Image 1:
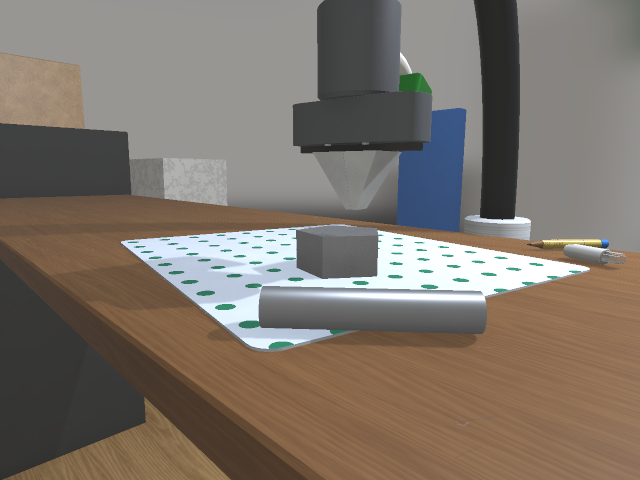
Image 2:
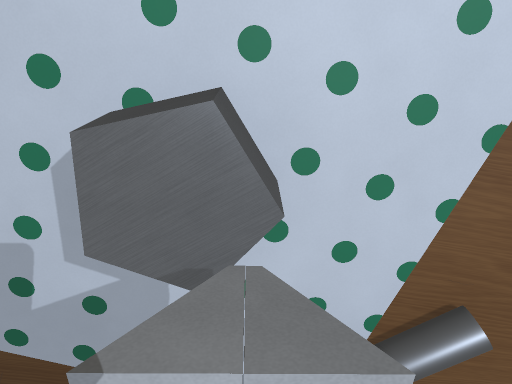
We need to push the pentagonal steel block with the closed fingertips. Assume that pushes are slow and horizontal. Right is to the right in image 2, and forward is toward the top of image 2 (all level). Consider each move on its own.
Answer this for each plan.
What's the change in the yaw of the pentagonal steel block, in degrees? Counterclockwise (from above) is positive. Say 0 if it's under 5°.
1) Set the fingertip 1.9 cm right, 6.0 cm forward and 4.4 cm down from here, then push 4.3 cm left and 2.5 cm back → 34
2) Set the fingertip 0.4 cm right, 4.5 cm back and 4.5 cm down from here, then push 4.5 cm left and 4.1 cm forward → -43
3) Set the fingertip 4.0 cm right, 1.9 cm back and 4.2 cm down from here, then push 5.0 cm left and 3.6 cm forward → 28
